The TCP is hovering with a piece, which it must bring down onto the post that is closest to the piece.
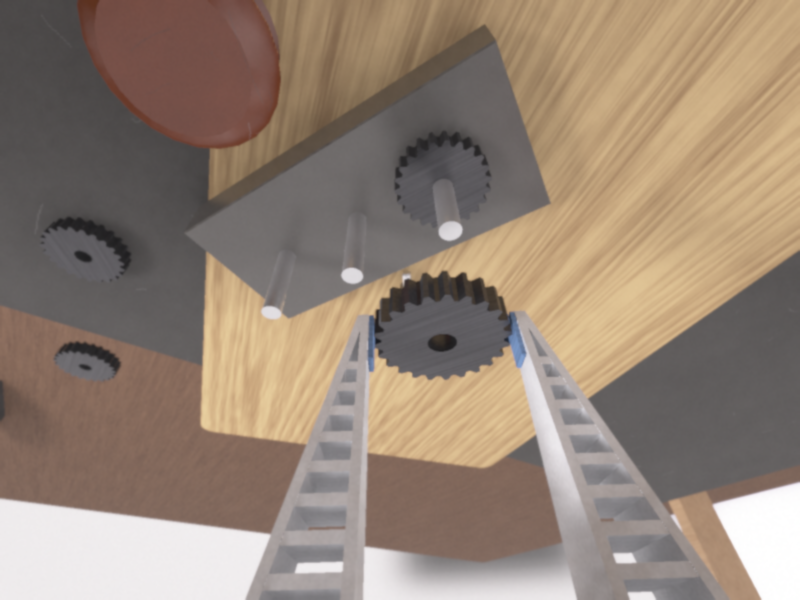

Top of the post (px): [450, 231]
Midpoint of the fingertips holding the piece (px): [440, 320]
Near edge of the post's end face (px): [449, 221]
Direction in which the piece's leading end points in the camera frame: [-0.01, -0.72, 0.69]
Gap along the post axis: 3.6 cm
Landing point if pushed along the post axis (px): [431, 244]
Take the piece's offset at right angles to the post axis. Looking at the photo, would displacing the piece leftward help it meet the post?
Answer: No
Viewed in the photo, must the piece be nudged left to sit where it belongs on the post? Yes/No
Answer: No
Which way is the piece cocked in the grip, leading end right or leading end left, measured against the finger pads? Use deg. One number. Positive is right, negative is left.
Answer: 1
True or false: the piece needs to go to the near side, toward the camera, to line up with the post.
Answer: True
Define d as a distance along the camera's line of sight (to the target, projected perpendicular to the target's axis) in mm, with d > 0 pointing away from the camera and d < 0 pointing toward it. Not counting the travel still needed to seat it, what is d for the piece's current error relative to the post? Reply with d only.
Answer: 4
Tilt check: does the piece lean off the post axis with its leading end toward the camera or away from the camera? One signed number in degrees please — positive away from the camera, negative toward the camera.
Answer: 0
